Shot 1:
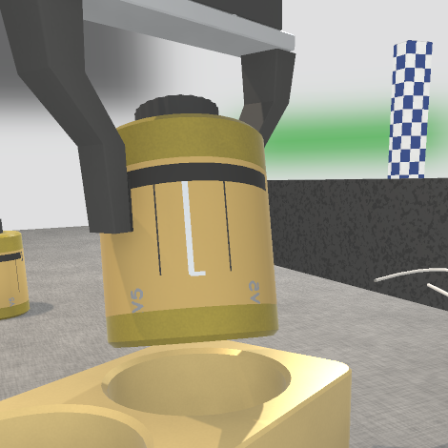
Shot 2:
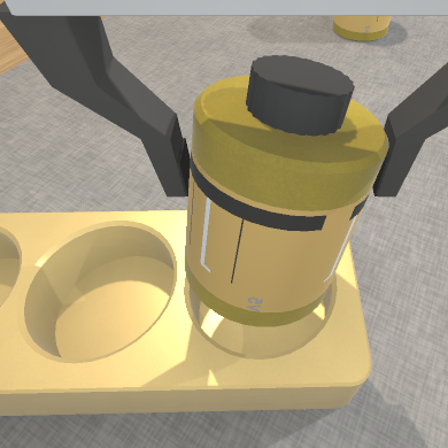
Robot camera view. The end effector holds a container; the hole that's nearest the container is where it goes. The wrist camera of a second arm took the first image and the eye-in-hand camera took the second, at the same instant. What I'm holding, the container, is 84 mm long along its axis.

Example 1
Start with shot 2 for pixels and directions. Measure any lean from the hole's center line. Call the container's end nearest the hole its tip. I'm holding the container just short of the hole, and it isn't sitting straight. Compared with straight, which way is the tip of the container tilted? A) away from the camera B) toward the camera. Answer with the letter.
B
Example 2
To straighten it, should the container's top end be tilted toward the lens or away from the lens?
Toward the lens, 12 degrees.
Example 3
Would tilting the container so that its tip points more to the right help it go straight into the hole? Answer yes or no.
yes
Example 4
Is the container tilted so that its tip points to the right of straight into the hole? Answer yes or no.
no
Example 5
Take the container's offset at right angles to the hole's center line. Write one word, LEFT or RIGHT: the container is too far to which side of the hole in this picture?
LEFT
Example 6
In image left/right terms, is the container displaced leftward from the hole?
Yes
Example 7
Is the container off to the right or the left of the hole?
It's off to the left.
